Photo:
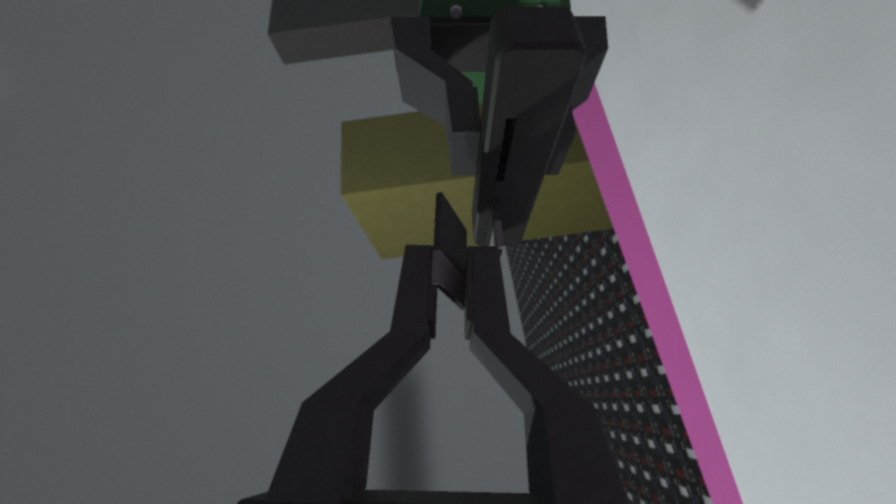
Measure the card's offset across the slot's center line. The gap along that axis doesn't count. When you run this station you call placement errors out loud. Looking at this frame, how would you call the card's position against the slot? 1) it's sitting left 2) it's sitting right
1
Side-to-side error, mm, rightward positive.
-18.0 mm
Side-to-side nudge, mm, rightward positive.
18.0 mm
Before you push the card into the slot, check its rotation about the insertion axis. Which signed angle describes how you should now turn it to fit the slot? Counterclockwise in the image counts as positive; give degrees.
-22.2°
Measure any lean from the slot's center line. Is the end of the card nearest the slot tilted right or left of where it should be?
right
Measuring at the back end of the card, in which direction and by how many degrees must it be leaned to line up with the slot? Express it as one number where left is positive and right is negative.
-2.0°
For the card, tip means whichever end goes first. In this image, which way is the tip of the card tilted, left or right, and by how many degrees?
Right, 2.0 degrees
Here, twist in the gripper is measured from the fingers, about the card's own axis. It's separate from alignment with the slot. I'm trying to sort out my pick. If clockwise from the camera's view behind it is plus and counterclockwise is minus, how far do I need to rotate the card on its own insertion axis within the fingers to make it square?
22.2°
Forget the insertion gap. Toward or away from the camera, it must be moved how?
Toward the camera
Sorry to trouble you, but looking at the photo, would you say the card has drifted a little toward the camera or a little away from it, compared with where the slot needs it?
away
